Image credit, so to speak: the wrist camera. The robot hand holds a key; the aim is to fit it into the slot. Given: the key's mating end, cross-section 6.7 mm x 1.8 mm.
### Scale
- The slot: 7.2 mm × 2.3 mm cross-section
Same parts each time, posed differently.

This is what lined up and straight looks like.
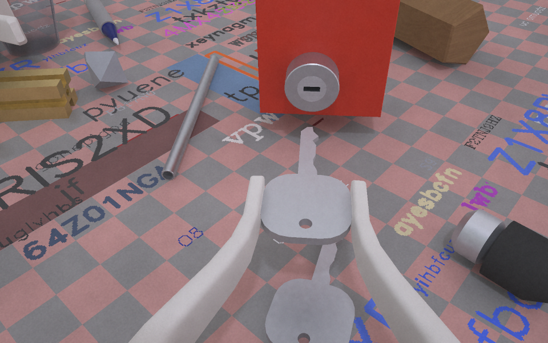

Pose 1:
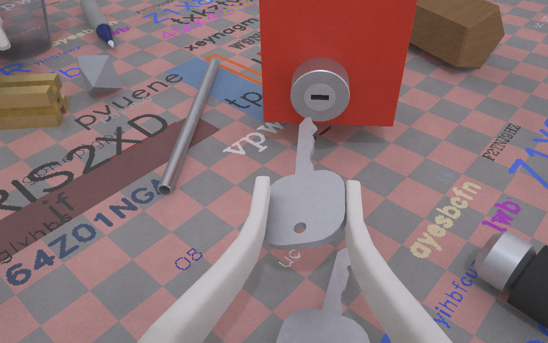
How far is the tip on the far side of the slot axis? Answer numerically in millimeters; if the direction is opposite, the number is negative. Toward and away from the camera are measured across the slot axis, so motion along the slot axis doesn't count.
0.4
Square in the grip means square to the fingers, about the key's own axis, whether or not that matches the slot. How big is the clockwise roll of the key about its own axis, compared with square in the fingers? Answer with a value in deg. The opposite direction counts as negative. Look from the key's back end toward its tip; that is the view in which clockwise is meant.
-19
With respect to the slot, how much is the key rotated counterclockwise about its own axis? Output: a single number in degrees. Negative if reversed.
19
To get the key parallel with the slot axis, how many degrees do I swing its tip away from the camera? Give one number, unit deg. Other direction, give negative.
8

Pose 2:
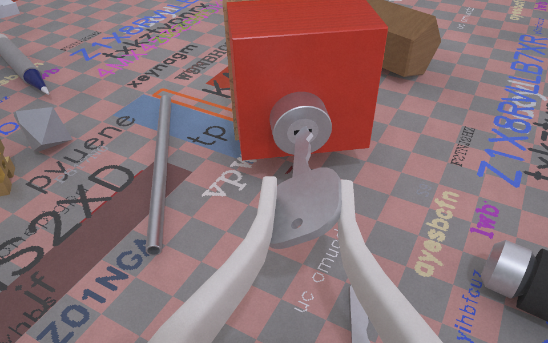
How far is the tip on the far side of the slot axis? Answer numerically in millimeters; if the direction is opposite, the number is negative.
-4.3
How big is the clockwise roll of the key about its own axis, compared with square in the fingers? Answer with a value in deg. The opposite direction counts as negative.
-31
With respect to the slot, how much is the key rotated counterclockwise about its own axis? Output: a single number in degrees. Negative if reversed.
31

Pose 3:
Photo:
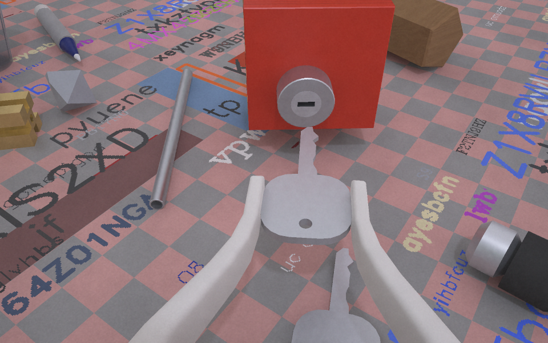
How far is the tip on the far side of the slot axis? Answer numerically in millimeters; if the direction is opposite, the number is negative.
0.0
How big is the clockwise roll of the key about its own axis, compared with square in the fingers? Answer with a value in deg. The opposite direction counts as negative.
0
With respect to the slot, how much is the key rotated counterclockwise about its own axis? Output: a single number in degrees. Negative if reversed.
1

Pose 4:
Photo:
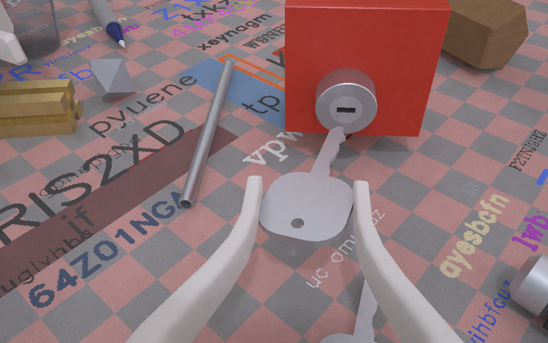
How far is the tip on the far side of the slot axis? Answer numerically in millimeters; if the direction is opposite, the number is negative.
1.8
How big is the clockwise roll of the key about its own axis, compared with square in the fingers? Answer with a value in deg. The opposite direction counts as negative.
-5
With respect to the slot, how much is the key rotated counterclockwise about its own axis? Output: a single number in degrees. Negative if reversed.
5
